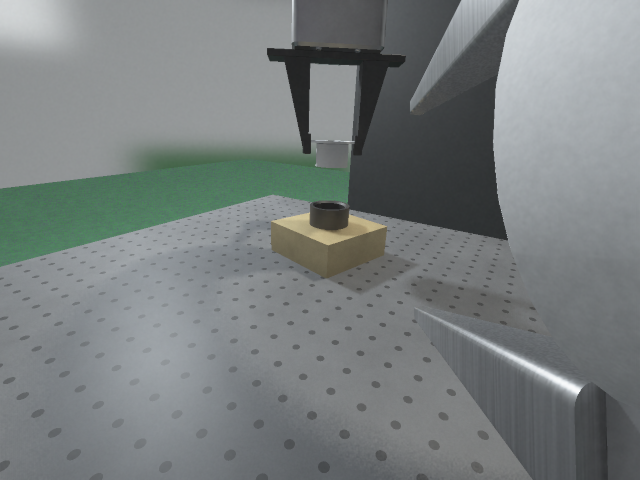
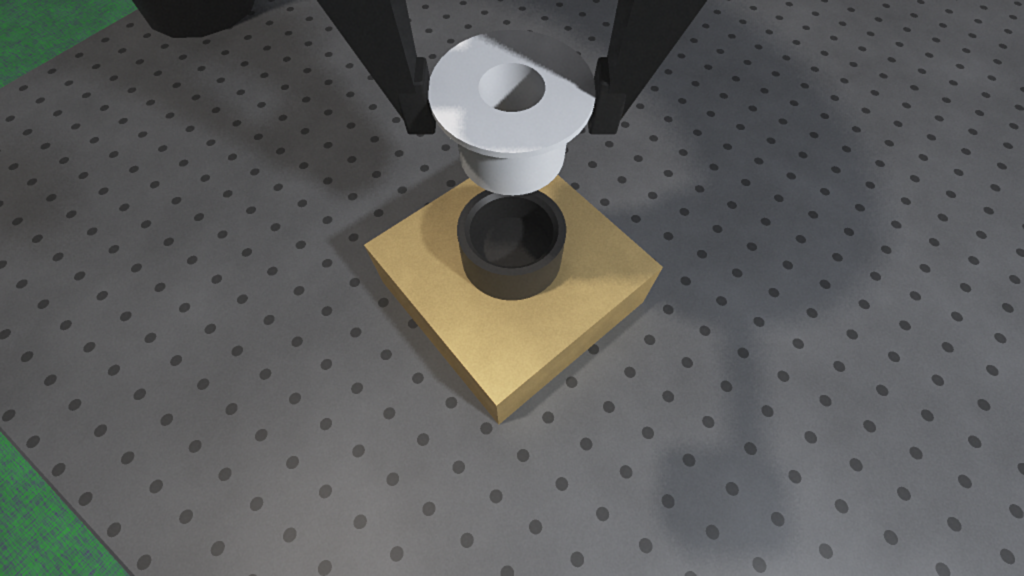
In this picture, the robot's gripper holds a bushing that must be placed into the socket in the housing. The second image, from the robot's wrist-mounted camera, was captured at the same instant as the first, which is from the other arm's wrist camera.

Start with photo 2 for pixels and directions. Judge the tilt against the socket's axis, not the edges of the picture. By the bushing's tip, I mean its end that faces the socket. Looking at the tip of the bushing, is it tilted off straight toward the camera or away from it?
Away
